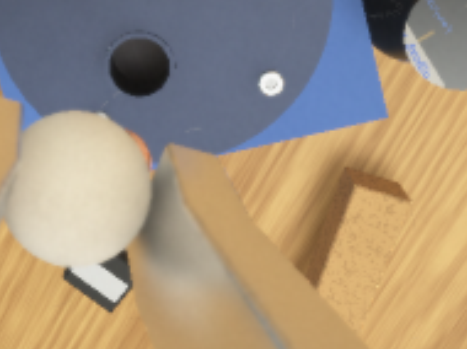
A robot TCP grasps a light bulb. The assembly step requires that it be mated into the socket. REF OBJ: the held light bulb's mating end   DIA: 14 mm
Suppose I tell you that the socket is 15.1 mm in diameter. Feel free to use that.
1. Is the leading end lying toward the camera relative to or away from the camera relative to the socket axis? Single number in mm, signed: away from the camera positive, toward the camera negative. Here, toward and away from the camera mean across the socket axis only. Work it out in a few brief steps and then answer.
Leading end at (117, 162), socket at (139, 67)
Gap along the axis ≈ 46.8 mm
Pushed straight in, it lands at (130, 93)
Its miss has a component of 27.6 px away from the camera
Scale that way ≈ 3.88 px/mm
Offset = 27.6 / 3.88 = 7.1 mm
Final answer: 7.1

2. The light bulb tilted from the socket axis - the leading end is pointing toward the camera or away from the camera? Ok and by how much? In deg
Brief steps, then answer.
Leading end at (117, 162)
30 mm back along its center line: (73, 188)
If it were straight, that would be at (104, 230)
The difference has a component of 32.5 px toward the camera
At about 5.86 px/mm, that's 32.5 / 5.86 = 5.5 mm
Its rear end leans asin(5.5 / 30) = 11° that way, so its leading end points away from the camera
Final answer: Away, 11°

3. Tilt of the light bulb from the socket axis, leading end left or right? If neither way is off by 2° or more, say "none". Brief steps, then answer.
Leading end at (117, 162)
30 mm back along its center line: (73, 188)
If it were straight, that would be at (104, 230)
The difference has a component of 38.1 px left
At about 6.31 px/mm, that's 38.1 / 6.31 = 6.0 mm
Its rear end leans asin(6.0 / 30) = 12° that way, so its leading end points right
Final answer: Right
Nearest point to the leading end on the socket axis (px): (128, 128)
